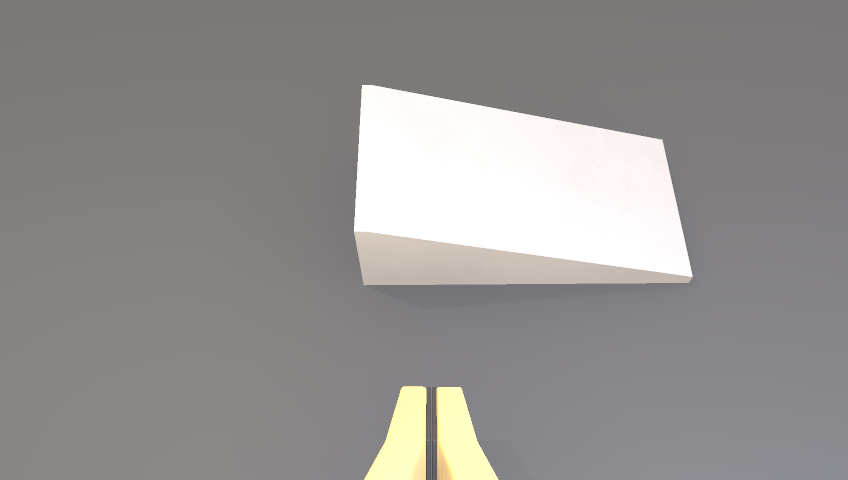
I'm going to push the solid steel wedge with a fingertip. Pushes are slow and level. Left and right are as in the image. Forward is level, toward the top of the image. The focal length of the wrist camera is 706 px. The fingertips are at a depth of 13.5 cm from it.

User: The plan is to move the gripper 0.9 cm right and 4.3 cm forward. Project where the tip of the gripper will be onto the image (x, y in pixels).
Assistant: (472, 236)

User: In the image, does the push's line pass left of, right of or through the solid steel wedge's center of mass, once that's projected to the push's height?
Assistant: Through it

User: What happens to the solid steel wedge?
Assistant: It slides along with almost no turn.
